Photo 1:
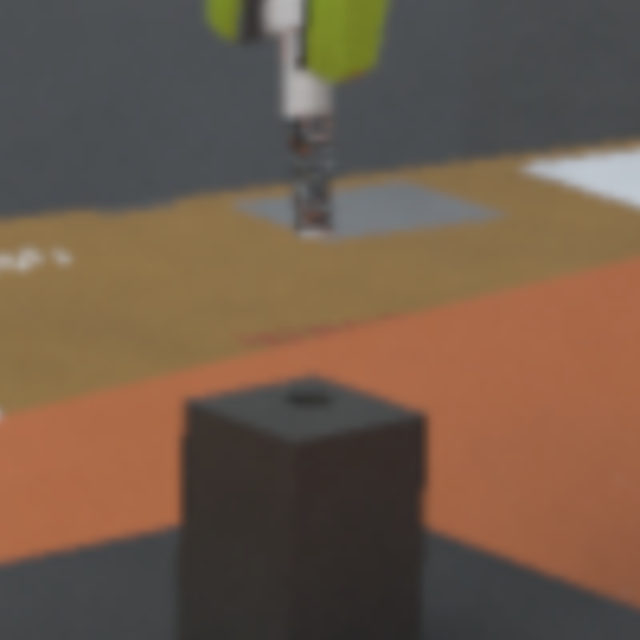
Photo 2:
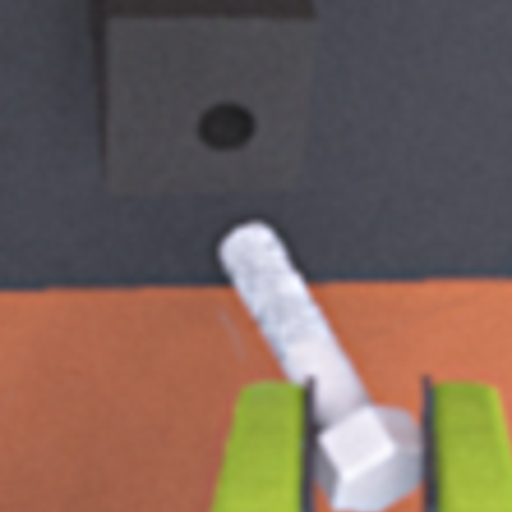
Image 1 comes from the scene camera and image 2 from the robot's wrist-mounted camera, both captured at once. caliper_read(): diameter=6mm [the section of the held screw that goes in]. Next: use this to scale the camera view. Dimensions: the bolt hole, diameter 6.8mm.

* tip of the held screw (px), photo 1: (315, 236)
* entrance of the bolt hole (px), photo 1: (309, 400)
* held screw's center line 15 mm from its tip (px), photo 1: (308, 123)
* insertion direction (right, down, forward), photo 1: [-0.01, 0.98, 0.19]
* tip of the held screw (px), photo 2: (246, 245)
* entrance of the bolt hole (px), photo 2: (226, 127)
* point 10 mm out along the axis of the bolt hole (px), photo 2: (236, 178)
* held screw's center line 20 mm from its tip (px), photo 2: (326, 384)
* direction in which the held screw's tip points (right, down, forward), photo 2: [-0.43, -0.70, 0.56]
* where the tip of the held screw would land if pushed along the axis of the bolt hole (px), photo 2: (222, 124)
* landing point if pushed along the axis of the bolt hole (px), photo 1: (309, 401)
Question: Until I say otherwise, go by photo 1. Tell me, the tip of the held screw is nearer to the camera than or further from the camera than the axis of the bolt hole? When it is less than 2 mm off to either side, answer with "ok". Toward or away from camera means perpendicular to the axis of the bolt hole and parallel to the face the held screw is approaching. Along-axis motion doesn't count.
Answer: ok
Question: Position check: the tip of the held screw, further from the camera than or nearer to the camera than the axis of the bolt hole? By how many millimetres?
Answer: 0.6 mm nearer
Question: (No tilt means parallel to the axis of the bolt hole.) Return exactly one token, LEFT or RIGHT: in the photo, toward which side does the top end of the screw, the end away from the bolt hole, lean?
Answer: LEFT
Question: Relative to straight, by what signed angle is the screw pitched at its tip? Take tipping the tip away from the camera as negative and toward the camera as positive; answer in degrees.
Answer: +18°
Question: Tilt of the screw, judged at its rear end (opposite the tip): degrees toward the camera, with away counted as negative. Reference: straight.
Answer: -18°
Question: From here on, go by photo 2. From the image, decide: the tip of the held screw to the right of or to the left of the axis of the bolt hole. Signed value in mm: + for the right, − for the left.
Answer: -0.3
